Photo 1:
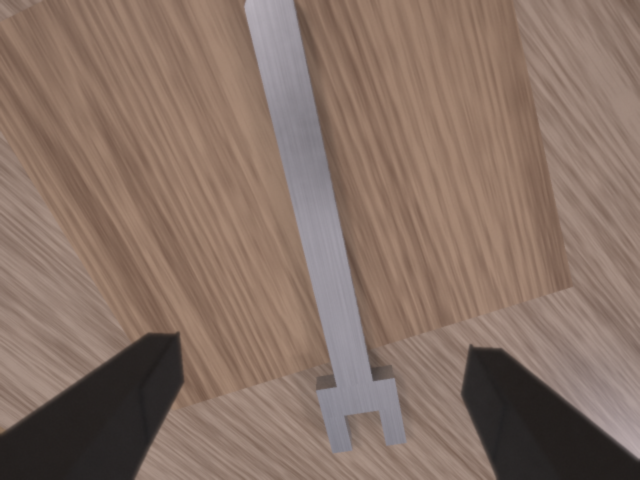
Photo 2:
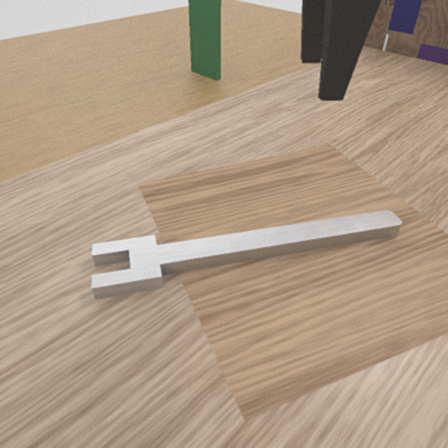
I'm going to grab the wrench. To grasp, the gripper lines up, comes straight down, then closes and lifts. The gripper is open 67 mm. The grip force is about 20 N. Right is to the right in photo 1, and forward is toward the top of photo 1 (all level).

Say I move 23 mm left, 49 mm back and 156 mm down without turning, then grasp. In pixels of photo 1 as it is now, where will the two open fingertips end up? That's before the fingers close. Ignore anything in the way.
(239, 275) and (344, 279)

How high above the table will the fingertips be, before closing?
6 mm

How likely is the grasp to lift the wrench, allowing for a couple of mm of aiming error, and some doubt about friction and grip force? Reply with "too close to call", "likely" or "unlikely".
unlikely
